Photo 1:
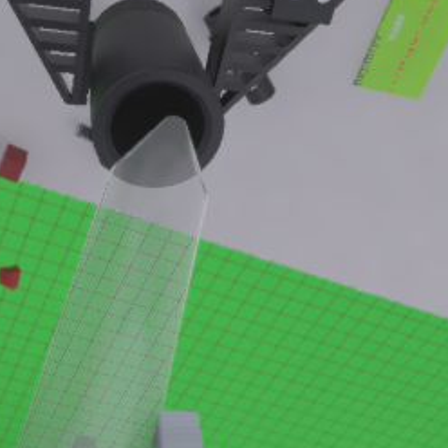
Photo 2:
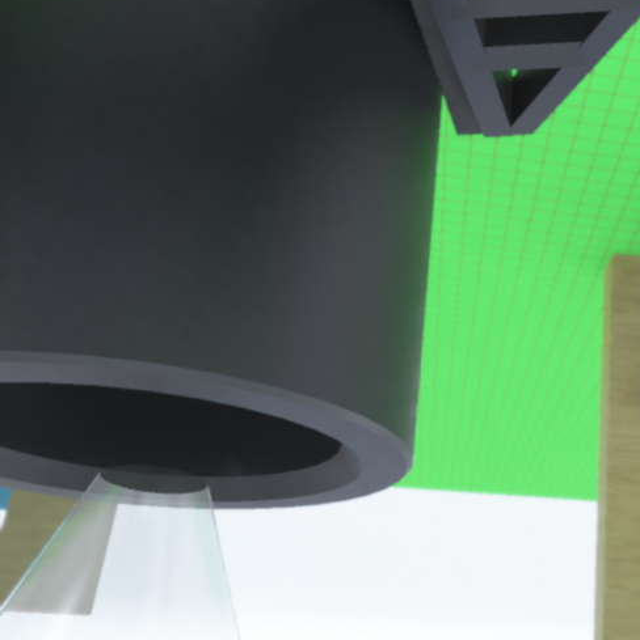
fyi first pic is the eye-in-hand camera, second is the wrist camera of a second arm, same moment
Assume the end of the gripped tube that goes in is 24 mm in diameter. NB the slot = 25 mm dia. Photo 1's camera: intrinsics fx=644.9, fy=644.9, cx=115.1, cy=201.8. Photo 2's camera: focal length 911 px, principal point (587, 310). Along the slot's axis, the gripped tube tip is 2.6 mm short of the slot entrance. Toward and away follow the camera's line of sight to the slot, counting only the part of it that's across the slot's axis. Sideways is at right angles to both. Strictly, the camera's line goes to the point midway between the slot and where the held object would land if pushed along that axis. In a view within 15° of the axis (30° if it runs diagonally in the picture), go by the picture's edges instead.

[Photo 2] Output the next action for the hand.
Tilt the gripped tube's tail end 27.6° closer to the camera, pivoting on its tip. Shift the gripped tube 0.0010 m left and 0.0049 m farther from the camera. Then slide it straight in.
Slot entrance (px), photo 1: (158, 131)
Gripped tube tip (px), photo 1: (175, 124)
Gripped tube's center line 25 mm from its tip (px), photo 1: (153, 201)
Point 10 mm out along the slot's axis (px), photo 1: (163, 149)
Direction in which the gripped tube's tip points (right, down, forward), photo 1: [0.25, -0.78, 0.57]
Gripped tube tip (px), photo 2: (154, 478)
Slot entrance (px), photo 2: (142, 454)
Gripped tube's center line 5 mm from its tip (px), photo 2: (137, 559)
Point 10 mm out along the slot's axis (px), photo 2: (108, 615)
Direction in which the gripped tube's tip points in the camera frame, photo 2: [0.22, -0.98, -0.01]
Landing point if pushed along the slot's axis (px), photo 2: (163, 437)
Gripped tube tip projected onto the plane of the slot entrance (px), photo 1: (173, 119)

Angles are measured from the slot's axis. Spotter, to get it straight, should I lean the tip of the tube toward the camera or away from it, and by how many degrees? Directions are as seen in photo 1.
Away from the camera, 16.1°

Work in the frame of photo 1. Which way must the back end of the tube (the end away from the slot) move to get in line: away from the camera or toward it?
Toward it

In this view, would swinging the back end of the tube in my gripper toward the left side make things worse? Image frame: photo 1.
Yes

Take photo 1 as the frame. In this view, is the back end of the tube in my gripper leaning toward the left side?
Yes
